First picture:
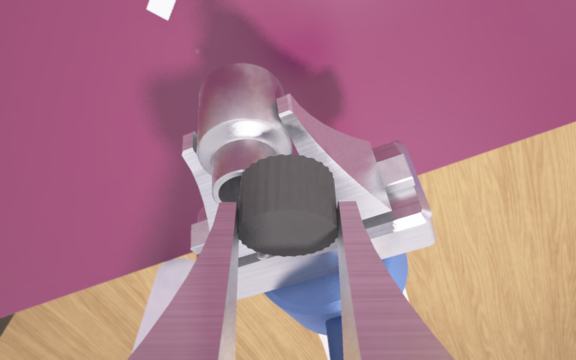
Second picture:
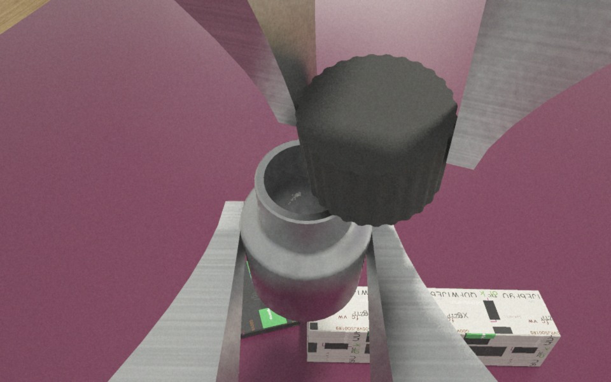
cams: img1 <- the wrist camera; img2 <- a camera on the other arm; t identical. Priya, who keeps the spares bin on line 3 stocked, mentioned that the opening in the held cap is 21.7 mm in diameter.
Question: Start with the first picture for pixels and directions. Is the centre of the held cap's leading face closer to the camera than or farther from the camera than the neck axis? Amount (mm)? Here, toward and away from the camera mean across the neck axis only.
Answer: 6 mm closer
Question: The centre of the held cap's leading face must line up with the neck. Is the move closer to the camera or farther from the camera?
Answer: farther
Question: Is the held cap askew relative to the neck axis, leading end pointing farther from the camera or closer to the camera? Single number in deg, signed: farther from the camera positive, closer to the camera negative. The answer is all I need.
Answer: -4
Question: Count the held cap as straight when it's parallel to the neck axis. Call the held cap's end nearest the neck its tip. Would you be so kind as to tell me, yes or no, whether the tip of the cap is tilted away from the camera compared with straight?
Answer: No
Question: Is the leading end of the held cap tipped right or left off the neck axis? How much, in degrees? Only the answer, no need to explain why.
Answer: 6° right
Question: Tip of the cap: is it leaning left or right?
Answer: Right.
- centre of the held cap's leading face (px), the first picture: (287, 183)
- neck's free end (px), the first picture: (247, 193)
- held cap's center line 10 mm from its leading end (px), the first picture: (287, 213)
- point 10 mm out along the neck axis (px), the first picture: (249, 221)
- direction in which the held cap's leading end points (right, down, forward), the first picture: [-0.01, -0.82, 0.57]
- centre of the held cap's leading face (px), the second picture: (373, 166)
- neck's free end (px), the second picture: (306, 177)
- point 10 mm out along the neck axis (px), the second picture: (306, 144)
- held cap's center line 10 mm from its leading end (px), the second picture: (374, 134)
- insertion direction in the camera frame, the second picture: [0.00, 0.56, 0.83]
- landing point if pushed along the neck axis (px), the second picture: (371, 173)
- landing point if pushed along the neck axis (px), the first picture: (286, 177)
